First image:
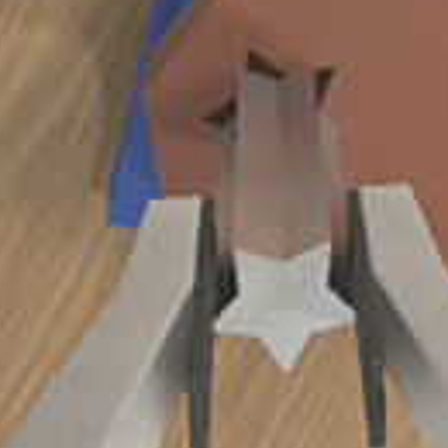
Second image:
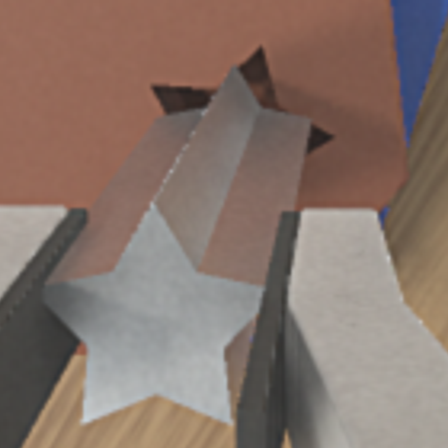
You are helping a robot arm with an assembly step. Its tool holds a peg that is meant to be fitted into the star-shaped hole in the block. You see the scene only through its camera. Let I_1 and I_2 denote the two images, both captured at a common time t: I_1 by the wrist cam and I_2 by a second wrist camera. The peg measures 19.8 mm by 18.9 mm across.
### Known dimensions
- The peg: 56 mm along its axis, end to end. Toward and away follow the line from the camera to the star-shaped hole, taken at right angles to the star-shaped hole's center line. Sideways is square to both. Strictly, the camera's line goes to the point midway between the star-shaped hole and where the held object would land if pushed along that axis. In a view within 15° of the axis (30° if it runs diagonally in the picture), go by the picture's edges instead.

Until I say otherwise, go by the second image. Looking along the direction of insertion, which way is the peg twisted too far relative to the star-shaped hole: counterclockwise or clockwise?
counterclockwise
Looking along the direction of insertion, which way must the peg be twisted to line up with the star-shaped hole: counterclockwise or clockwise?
clockwise
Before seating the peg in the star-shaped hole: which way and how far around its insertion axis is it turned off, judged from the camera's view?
counterclockwise 15.7°
